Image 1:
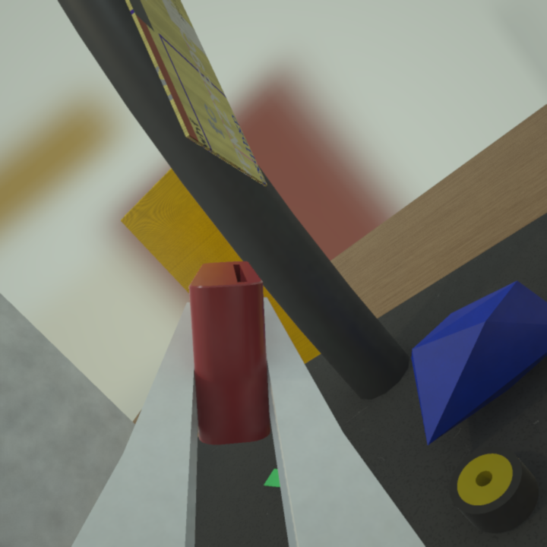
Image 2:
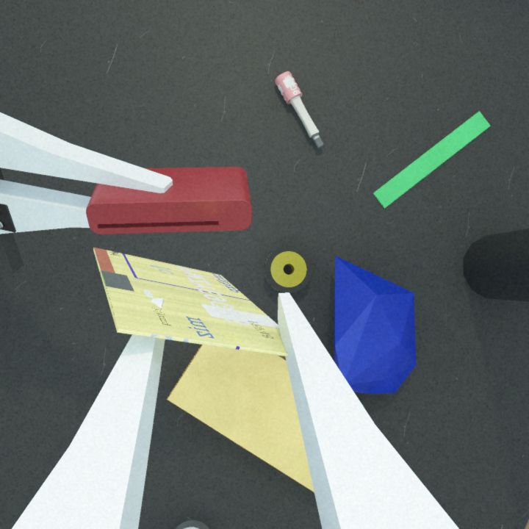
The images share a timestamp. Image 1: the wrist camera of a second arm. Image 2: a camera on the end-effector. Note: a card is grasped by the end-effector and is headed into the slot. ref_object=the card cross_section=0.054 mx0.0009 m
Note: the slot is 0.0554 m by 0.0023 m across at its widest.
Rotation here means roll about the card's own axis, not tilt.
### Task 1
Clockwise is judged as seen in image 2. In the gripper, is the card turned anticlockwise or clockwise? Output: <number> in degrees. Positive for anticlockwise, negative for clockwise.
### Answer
-19

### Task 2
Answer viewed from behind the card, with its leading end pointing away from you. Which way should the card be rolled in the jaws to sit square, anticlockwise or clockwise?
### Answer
anticlockwise
